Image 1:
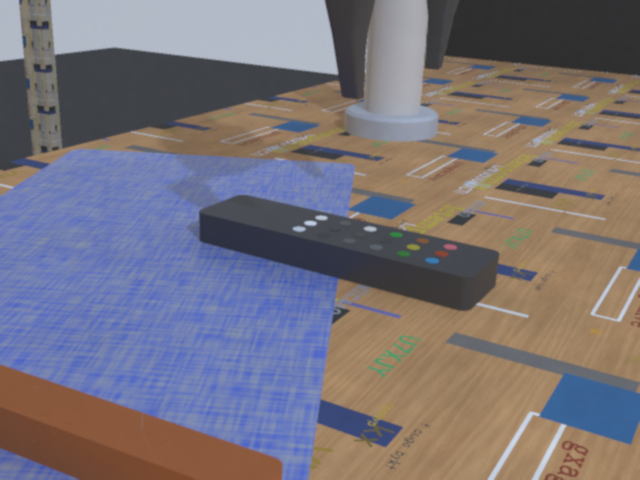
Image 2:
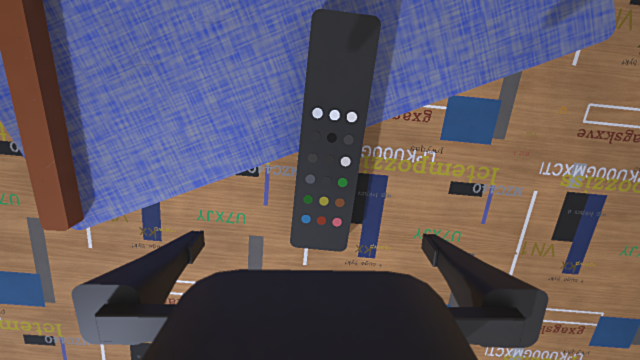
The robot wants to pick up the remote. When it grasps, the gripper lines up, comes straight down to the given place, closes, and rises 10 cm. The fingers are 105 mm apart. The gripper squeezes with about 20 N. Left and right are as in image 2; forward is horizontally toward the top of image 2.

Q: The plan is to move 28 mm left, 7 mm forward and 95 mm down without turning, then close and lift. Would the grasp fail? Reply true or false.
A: true

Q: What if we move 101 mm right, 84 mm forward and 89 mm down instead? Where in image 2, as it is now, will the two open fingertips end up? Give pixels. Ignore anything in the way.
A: (385, 63) and (539, 66)

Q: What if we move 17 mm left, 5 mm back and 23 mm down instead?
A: (187, 226) and (376, 229)

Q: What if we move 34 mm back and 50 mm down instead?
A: (234, 249) and (393, 251)

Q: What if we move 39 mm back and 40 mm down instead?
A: (231, 264) and (396, 266)

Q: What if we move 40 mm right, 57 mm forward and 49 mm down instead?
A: (291, 109) and (472, 113)

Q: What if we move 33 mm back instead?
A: (211, 295) and (416, 297)

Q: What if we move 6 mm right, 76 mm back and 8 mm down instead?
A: (232, 351) and (415, 353)

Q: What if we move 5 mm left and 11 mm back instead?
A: (196, 257) and (409, 259)
